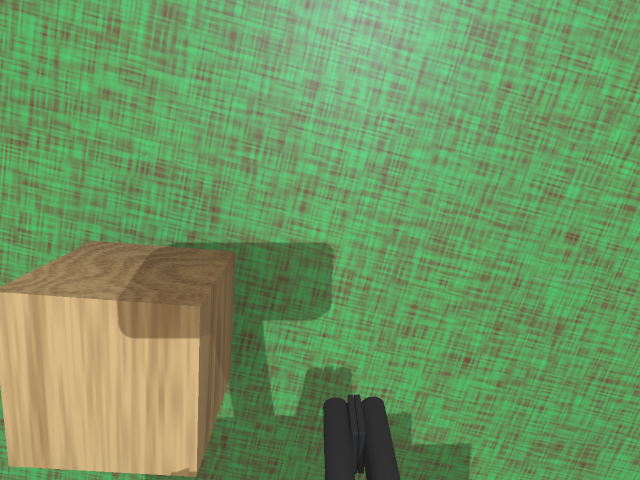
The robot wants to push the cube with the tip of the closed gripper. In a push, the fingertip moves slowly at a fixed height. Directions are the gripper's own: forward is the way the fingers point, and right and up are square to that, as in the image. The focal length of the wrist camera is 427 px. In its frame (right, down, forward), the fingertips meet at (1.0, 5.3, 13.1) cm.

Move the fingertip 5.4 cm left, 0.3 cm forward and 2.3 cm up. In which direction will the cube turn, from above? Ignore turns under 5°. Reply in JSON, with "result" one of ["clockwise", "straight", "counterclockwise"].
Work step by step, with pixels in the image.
The push goes from (353, 413) to (168, 349).
In the image, it goes mostly left.
The center of mass is at (138, 343). Projected to the push's height, it's at (114, 372).
The push's line passes above the center of mass.
Pushing left, above the center of mass, turns it counterclockwise.
Answer: {"result": "counterclockwise"}

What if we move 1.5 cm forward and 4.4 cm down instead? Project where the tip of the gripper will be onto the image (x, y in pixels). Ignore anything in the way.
(346, 473)
